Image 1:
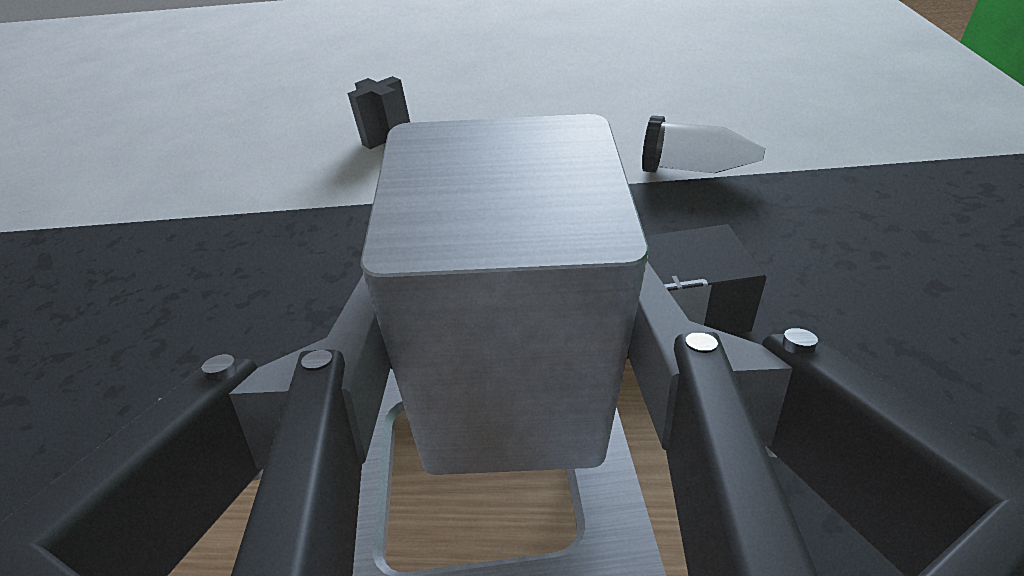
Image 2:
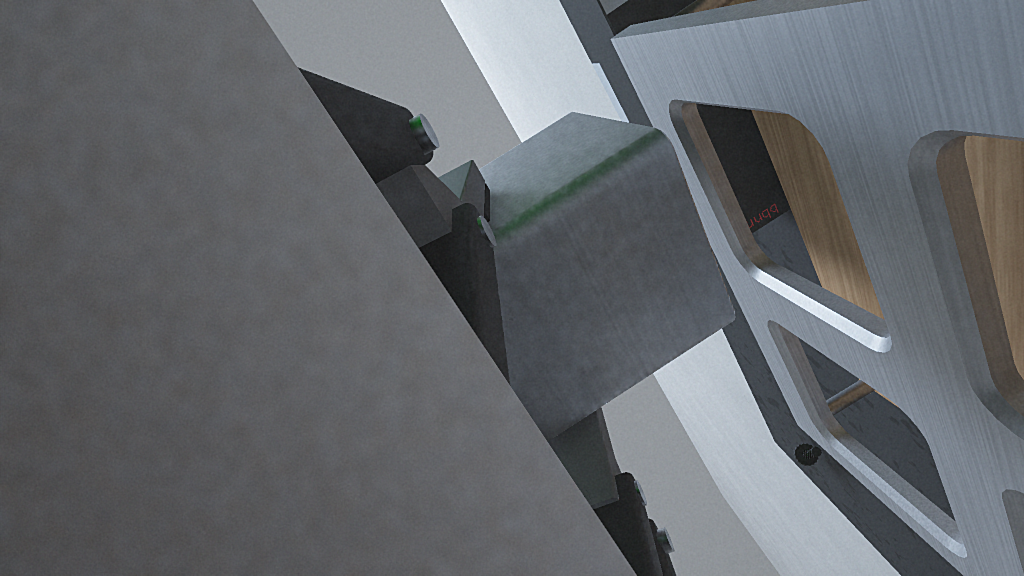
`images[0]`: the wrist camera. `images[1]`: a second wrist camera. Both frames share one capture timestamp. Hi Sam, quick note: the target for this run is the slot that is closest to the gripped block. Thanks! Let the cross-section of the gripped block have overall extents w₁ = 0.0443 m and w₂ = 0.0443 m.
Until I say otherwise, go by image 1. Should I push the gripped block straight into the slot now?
No. Tilt the gripped block's rear end 3° left and 6° to the far side, pivoting on its tip. Turn it 4° counterclockwise, as seen from its rear end. Move the gripped block 13 mm left and 8 mm to the near side. Then slide it straight in.
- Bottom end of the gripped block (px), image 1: [510, 392]
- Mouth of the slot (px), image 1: [475, 466]
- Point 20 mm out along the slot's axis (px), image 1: [464, 423]
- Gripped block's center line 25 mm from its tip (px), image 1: [508, 332]
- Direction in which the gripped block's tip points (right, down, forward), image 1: [0.03, 0.69, 0.72]
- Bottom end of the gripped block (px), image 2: [647, 208]
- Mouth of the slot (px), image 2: [766, 216]
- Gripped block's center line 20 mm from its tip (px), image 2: [570, 257]
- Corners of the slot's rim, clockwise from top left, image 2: [667, 105], [807, 125], [890, 354], [742, 267]
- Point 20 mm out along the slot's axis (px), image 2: [684, 268]
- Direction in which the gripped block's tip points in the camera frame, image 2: [0.84, -0.54, 0.04]
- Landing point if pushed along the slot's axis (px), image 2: [722, 160]
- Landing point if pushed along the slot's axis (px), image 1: [516, 433]
